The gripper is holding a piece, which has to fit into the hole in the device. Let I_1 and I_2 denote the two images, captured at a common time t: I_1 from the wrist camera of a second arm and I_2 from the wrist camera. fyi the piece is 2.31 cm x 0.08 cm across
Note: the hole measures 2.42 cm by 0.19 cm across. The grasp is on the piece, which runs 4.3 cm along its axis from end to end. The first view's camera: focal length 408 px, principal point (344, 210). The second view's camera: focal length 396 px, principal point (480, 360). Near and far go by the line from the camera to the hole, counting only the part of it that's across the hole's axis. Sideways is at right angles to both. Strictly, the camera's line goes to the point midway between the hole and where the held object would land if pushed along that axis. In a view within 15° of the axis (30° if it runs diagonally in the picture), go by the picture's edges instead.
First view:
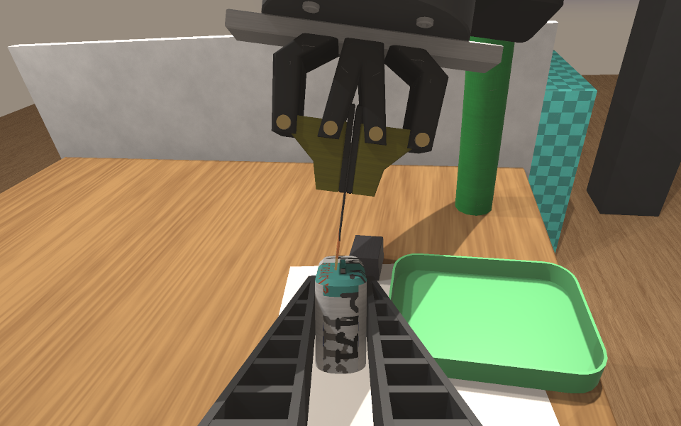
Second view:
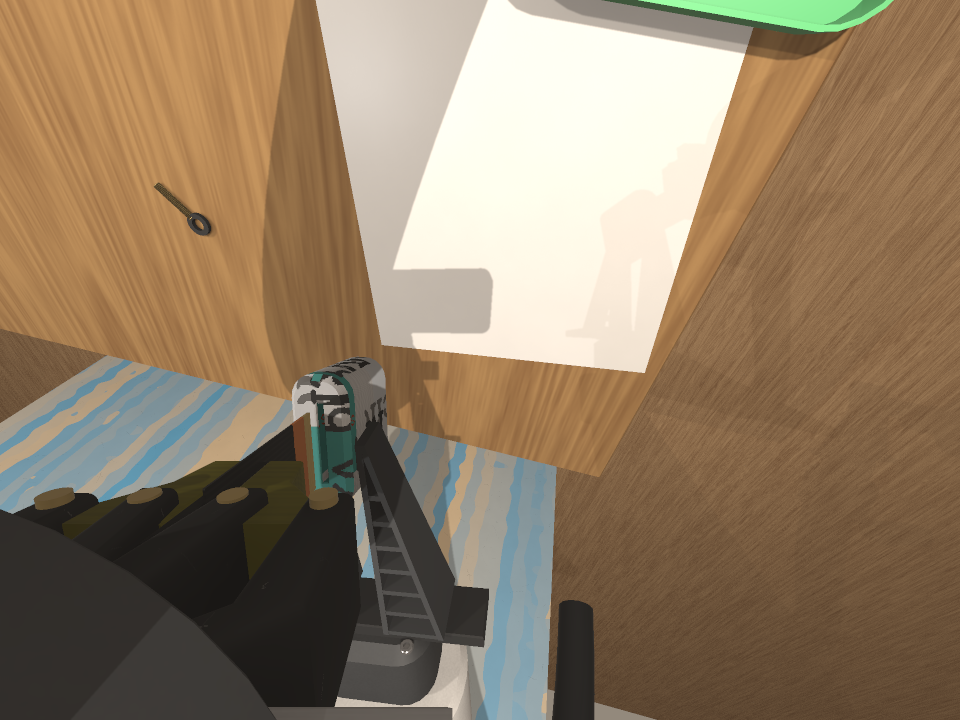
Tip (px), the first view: (336, 262)
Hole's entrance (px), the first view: (342, 265)
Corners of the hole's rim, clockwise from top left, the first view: (340, 258), (345, 258), (345, 274), (340, 274)
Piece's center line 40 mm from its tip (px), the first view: (349, 152)
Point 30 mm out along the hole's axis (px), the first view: (343, 184)
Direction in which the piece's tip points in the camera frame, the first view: [-0.12, 0.99, 0.10]
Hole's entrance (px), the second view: (322, 444)
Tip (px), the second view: (311, 451)
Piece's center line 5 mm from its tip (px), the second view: (303, 458)
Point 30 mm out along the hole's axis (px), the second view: (251, 497)
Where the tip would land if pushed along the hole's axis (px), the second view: (314, 448)
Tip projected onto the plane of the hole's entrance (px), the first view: (336, 266)

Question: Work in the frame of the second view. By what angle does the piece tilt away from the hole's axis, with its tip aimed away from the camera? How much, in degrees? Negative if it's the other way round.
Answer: +5

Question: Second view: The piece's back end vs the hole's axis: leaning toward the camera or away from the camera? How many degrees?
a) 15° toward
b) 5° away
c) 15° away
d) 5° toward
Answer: d

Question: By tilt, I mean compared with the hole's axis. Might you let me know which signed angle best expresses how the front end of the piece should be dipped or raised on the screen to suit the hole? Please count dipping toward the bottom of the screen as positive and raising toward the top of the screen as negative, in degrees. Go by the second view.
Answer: +4°

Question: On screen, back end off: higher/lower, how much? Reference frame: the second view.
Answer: Lower, 4°

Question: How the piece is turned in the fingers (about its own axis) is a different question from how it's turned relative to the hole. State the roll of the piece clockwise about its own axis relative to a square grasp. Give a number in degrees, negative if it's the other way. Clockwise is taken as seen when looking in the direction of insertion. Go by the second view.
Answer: 0

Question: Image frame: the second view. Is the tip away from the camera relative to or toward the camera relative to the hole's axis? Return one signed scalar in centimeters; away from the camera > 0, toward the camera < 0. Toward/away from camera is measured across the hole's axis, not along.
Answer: +0.30

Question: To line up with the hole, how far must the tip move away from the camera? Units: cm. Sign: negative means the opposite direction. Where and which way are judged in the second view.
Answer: -0.30

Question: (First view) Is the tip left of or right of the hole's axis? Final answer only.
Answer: Left
